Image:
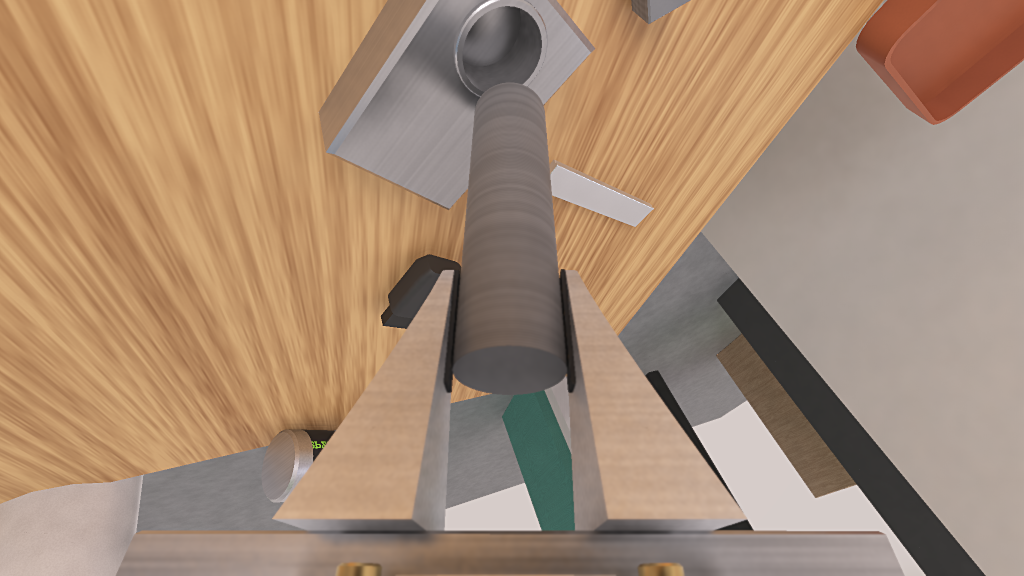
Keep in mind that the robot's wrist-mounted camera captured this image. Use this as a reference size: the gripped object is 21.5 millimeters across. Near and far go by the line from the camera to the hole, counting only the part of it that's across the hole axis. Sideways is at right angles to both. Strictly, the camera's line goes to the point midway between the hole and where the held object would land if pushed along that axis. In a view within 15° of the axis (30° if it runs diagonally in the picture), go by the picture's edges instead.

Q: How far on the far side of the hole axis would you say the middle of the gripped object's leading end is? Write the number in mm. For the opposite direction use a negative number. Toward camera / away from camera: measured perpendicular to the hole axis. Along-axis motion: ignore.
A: +11
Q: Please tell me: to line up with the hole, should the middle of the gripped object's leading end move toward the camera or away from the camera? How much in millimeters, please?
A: toward, 11 mm
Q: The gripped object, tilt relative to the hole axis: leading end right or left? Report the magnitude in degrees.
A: right, 16 degrees
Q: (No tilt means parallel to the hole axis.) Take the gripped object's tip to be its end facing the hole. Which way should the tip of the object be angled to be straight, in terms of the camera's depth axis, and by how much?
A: Toward the camera, 11°
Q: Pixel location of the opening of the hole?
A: (502, 53)
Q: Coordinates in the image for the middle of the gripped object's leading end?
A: (509, 117)
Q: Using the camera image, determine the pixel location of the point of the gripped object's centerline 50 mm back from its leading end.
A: (509, 238)
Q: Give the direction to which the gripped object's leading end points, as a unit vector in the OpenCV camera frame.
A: [0.00, -0.81, 0.58]
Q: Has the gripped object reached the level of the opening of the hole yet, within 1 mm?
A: no
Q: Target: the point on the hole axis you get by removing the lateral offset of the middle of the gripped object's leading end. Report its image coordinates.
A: (514, 70)
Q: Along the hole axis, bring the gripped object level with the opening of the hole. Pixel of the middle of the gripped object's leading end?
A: (499, 100)
